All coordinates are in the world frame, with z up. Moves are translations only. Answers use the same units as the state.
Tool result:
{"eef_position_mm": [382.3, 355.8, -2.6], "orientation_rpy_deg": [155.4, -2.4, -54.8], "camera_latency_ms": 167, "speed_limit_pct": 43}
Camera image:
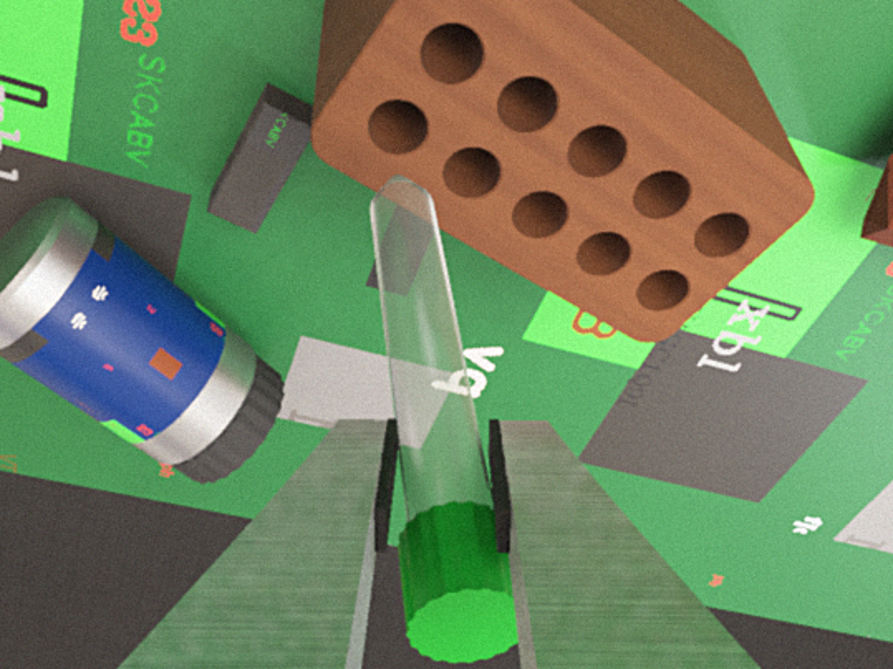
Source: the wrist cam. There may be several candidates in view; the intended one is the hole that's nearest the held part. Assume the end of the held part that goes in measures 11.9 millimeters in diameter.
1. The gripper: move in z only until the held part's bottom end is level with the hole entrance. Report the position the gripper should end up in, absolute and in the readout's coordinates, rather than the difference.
[382.3, 355.8, -22.4]
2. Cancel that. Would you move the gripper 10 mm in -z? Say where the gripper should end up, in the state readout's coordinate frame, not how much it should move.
[382.3, 355.8, -12.6]
